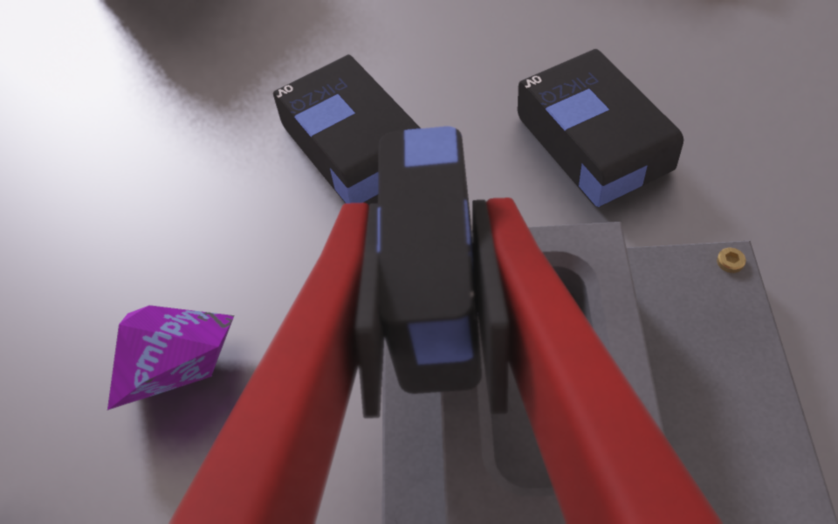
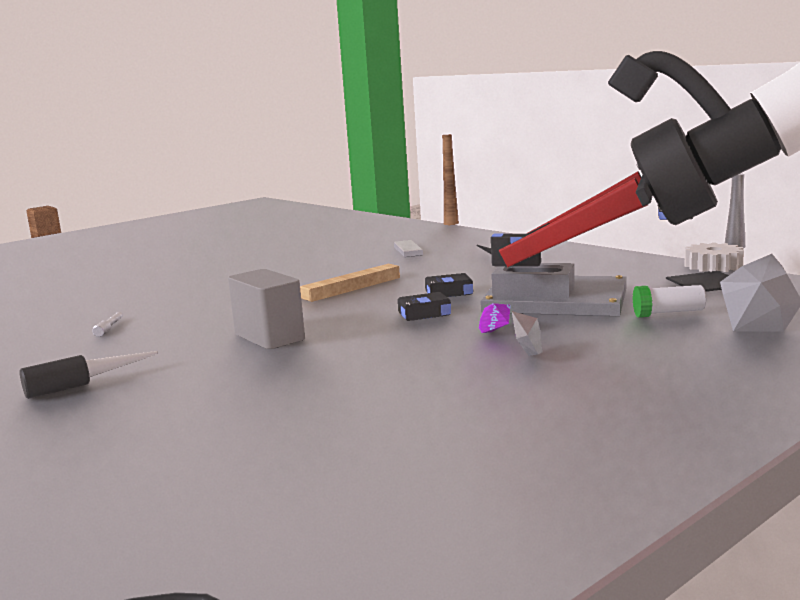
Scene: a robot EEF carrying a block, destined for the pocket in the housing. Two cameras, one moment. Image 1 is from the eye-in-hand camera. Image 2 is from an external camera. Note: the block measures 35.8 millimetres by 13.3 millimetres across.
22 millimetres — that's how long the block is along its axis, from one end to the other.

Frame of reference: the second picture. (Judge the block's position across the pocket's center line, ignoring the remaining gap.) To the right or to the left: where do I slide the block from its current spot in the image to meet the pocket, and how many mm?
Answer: To the right, 12.5 mm
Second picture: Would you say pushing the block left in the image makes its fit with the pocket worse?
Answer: Yes
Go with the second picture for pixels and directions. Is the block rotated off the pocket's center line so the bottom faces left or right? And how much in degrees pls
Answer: Right, 1°
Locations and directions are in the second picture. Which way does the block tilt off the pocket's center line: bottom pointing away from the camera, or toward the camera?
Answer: Away
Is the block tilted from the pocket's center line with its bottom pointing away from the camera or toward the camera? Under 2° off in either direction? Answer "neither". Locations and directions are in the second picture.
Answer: Away
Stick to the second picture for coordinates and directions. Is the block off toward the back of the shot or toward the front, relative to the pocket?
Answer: Toward the front
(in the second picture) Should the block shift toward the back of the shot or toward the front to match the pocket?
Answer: Toward the back
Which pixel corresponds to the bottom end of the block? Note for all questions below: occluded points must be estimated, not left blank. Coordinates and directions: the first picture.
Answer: (436, 296)
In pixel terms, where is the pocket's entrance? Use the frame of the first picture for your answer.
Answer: (543, 362)
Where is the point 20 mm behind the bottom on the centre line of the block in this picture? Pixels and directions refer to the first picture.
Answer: (423, 224)
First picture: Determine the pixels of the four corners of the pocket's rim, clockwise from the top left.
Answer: (479, 264), (583, 258), (620, 479), (496, 485)
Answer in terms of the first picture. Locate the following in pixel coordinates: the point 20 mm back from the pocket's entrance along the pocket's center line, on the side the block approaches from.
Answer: (551, 299)
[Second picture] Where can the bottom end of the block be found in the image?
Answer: (516, 264)
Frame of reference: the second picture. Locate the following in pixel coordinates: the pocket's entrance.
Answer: (533, 268)
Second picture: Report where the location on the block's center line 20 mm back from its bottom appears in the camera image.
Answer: (515, 238)
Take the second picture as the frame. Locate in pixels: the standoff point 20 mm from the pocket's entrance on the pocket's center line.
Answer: (532, 242)
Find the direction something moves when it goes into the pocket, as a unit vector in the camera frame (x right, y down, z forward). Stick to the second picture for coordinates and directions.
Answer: [0.06, 0.96, 0.27]
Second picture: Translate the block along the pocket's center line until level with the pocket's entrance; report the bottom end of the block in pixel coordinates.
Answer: (516, 273)
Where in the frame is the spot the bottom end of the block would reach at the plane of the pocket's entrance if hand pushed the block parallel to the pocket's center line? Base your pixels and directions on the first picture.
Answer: (438, 318)
